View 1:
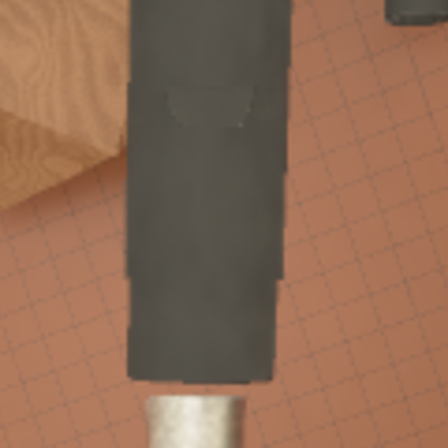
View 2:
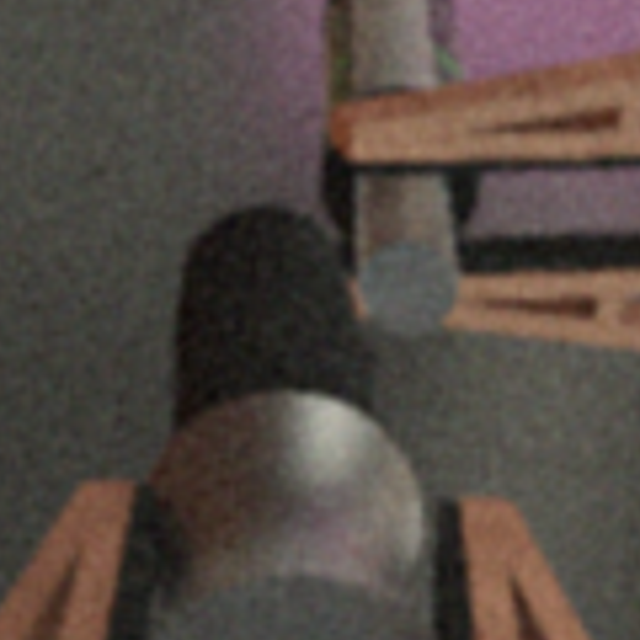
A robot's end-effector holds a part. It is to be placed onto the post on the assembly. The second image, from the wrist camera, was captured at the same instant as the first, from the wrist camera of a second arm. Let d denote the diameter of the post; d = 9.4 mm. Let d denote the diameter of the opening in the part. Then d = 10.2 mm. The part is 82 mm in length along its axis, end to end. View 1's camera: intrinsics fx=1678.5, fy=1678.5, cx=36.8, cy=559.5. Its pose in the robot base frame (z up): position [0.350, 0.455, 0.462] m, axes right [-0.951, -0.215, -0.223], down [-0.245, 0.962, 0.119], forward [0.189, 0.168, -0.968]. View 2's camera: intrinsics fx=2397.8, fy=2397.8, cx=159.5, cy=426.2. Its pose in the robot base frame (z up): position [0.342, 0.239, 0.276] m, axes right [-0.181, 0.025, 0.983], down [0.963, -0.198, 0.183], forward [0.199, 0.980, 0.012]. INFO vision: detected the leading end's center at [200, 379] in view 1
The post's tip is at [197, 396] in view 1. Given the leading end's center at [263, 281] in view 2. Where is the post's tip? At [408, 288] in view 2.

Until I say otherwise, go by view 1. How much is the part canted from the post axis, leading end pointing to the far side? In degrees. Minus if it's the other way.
+3

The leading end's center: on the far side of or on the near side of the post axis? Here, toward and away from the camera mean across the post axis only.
Far side
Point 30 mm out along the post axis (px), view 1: [205, 79]
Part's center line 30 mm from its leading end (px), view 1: [208, 84]
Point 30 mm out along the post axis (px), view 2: [417, 410]
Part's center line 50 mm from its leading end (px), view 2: [278, 507]
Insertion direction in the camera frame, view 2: [0.07, -0.39, 0.92]
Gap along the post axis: 1.5 mm
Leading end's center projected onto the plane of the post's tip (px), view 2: [263, 275]
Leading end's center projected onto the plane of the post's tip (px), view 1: [200, 393]

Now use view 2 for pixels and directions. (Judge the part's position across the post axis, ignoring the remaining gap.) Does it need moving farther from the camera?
Yes.

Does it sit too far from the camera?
No.
